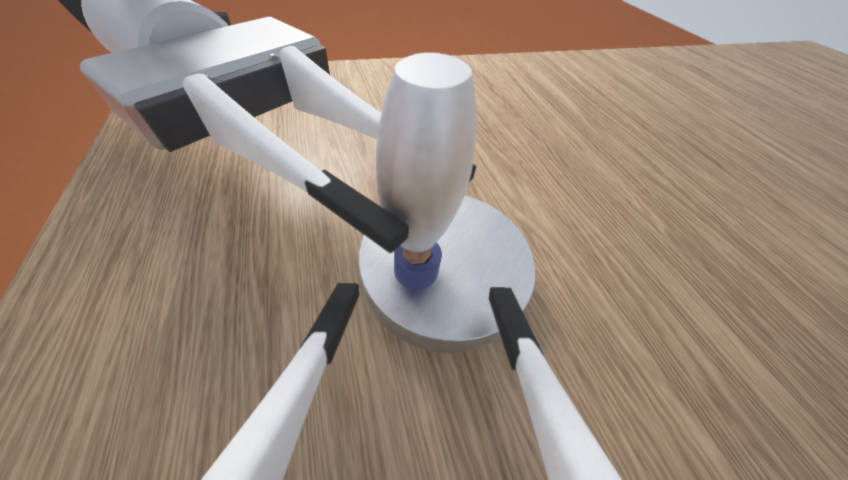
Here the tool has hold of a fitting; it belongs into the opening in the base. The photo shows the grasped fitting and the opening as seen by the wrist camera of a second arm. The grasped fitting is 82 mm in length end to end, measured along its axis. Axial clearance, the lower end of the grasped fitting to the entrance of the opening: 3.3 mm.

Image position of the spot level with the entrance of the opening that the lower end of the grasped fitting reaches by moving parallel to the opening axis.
(415, 256)

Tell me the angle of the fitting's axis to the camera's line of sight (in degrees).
35°

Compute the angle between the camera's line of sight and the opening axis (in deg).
35°

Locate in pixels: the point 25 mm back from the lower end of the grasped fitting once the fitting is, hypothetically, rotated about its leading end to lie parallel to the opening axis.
(419, 217)

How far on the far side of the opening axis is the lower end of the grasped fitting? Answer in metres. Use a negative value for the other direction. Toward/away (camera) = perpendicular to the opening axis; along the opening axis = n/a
-0.003

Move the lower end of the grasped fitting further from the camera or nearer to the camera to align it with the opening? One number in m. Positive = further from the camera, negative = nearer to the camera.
0.003

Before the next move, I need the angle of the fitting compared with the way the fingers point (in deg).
90°

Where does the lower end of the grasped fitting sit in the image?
(416, 252)

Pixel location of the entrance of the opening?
(418, 252)

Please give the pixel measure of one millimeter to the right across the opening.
2.0

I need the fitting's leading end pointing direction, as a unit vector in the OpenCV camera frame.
[-0.08, 0.61, 0.79]

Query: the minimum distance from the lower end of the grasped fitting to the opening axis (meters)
0.003 m
